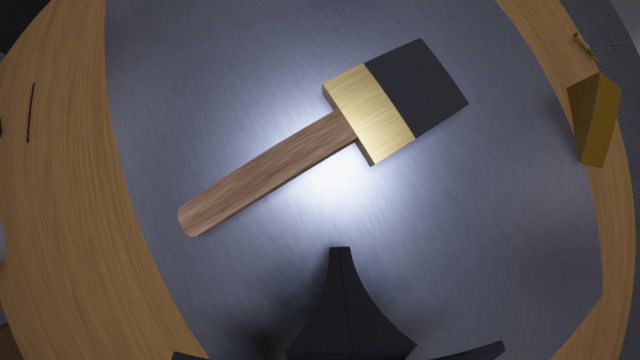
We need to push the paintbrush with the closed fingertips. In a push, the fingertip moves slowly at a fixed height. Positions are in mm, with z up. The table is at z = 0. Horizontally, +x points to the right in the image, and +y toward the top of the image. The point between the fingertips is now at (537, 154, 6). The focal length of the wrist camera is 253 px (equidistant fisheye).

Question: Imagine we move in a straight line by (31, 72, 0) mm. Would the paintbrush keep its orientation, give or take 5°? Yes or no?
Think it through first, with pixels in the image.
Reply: The push goes from (338, 256) to (393, 120).
In the image, it goes mostly up.
The center of mass is at (350, 123).
The push's line passes right of the center of mass.
Pushing up, right of the center of mass, turns it counterclockwise.
Answer: No
